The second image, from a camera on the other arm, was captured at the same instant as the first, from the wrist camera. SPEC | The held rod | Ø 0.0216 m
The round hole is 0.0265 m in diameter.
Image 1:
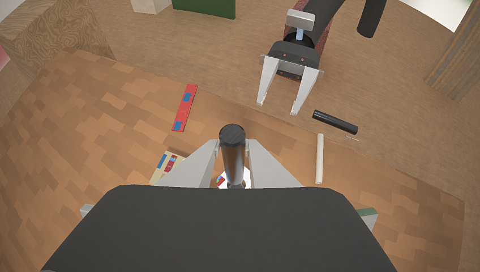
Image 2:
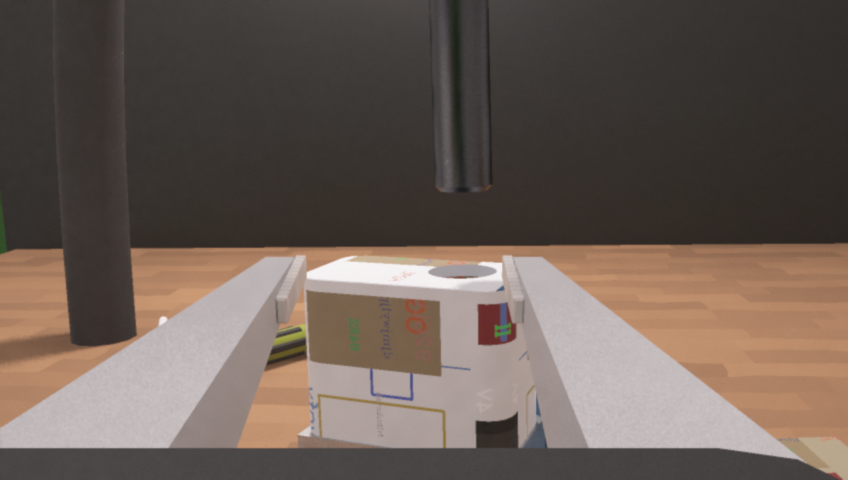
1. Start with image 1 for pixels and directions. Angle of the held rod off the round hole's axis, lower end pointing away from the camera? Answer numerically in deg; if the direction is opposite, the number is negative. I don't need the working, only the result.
1.2

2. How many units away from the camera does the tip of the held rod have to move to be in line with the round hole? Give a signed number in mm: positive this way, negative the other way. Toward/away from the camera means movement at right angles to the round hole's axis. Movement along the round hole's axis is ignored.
-0.1
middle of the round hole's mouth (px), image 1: [236, 184]
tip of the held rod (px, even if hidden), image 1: [235, 177]
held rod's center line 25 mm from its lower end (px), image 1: [234, 170]
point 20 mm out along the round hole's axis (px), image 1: [236, 180]
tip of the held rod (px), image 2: [463, 190]
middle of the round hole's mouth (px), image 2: [462, 271]
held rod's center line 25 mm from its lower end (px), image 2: [461, 122]
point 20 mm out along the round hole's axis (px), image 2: [461, 219]
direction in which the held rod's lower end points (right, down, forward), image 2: [0.03, 0.99, 0.15]
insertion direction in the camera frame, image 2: [0.02, 0.99, 0.17]
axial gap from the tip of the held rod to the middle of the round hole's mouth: 31.0 mm
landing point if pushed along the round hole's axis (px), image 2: [465, 271]
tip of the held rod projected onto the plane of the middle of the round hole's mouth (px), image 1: [235, 184]
